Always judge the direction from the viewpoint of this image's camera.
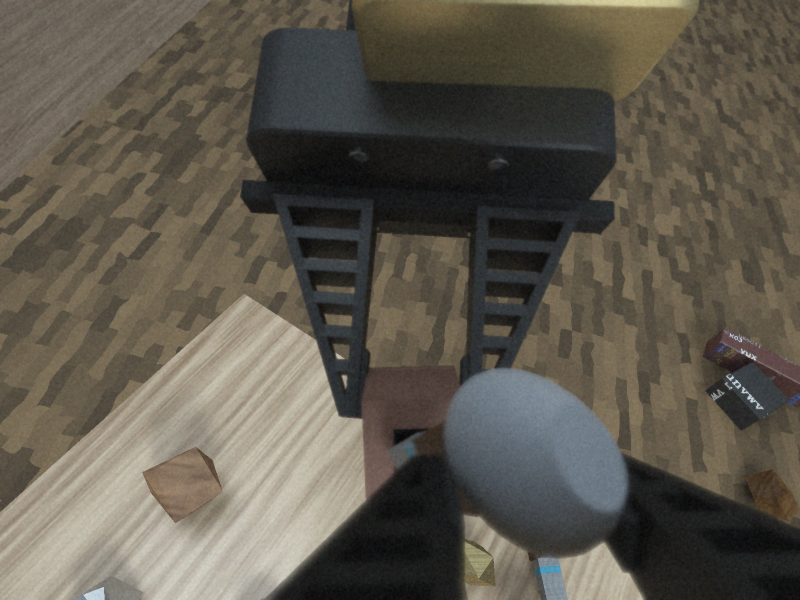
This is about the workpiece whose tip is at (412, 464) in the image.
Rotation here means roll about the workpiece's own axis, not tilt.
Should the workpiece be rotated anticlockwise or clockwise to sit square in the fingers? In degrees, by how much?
Clockwise, 27°
